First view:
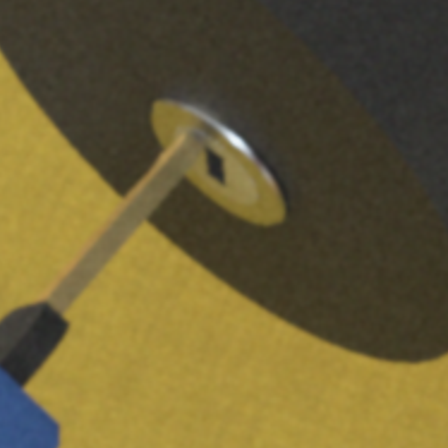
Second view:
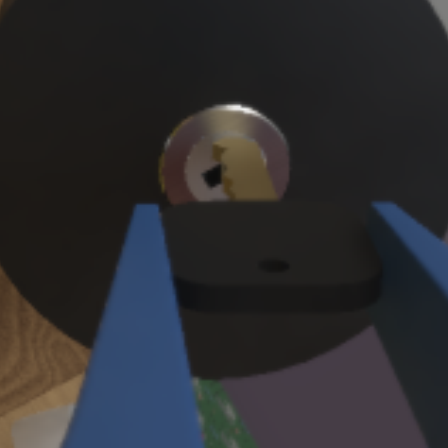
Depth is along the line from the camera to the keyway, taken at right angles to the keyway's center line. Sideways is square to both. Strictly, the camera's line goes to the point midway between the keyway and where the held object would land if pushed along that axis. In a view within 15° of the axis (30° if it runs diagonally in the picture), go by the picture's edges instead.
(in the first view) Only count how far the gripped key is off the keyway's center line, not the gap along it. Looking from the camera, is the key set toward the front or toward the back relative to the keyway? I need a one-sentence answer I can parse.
It is set toward the front.
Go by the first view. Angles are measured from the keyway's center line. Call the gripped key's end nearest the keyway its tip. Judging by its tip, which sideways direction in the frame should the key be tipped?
Right
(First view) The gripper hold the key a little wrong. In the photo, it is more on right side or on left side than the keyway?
Left side
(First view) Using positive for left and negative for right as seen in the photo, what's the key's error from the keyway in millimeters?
+4 mm
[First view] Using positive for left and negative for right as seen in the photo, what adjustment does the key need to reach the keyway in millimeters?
-4 mm
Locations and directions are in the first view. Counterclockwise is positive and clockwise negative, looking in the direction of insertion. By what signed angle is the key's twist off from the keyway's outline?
-30°
